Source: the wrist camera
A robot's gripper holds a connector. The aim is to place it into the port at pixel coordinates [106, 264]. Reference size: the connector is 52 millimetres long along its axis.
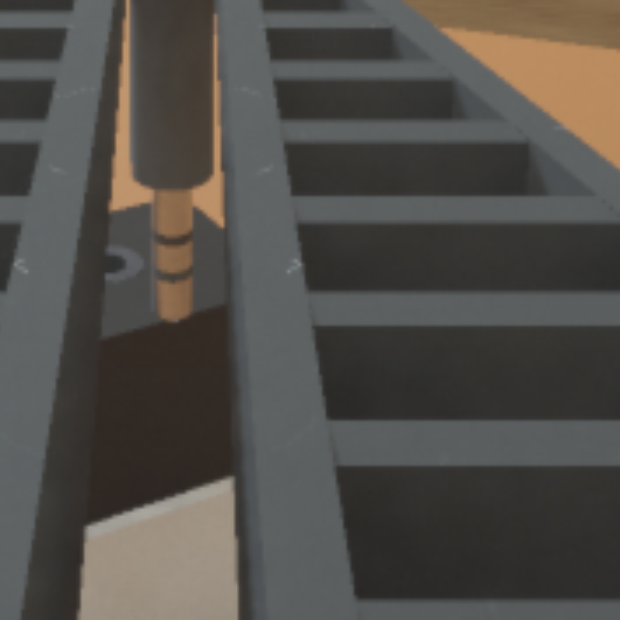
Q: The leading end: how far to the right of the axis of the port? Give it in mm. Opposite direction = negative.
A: 6
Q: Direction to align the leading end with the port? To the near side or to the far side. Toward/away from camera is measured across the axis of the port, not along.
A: Far side
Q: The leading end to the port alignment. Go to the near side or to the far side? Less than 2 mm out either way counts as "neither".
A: Far side
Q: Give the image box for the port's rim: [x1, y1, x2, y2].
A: [86, 254, 126, 274]
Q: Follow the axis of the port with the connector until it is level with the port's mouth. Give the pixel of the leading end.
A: (172,386)
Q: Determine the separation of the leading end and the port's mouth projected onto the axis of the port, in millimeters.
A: 7
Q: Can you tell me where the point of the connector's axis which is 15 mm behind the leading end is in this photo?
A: (172,160)
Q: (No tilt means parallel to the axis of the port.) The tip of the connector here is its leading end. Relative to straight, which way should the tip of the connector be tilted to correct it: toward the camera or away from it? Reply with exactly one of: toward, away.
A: toward
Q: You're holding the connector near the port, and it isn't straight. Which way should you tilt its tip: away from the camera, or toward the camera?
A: toward
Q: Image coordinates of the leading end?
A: (172,314)
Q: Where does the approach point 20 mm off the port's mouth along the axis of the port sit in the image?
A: (104,80)
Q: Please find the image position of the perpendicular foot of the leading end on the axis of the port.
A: (105,200)
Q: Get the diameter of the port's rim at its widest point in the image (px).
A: 41
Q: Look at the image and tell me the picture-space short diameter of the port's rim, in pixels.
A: 20
